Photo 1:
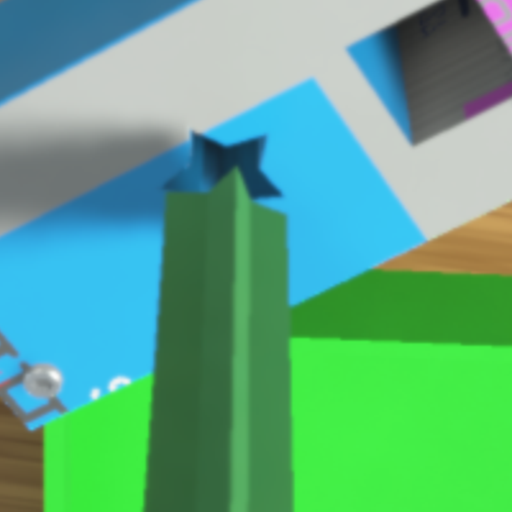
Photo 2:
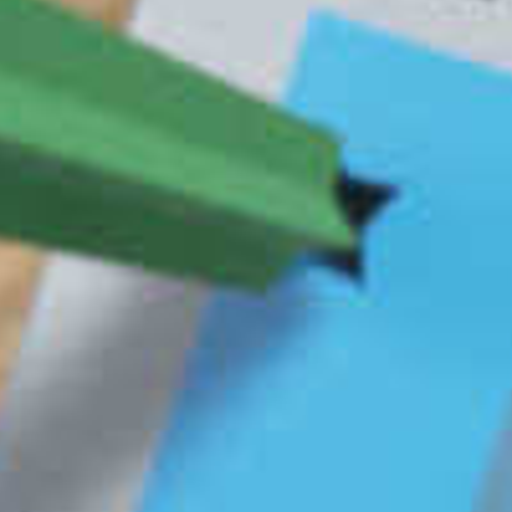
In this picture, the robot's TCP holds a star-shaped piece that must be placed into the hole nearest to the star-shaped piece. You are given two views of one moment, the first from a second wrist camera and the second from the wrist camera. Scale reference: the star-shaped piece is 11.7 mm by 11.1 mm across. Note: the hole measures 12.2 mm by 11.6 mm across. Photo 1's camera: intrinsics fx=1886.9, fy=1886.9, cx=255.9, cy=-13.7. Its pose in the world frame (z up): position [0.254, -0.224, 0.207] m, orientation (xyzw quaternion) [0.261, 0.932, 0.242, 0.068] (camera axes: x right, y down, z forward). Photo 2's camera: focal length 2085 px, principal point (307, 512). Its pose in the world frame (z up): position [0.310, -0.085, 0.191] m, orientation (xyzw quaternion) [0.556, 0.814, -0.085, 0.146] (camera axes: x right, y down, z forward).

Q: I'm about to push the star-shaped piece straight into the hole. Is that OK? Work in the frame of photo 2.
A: No. Twist the star-shaped piece 28 deg clockwise, as seen from its back end. Then push it straight in.

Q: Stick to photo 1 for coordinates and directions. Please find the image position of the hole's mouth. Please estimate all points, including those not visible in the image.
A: (223, 176)

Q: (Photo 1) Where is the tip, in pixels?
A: (222, 215)

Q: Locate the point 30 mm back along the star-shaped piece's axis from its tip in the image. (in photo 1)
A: (216, 435)

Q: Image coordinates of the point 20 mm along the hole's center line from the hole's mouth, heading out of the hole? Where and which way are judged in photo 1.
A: (220, 306)

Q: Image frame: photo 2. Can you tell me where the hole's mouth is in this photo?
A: (316, 215)

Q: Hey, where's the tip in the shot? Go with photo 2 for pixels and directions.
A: (284, 204)

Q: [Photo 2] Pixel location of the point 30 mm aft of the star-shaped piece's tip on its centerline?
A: (87, 139)

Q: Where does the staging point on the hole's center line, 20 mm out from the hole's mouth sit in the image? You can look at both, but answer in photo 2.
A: (206, 178)

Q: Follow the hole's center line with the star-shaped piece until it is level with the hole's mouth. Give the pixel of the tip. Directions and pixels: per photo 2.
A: (316, 215)

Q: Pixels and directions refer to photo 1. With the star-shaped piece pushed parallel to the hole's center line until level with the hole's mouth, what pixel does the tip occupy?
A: (223, 176)
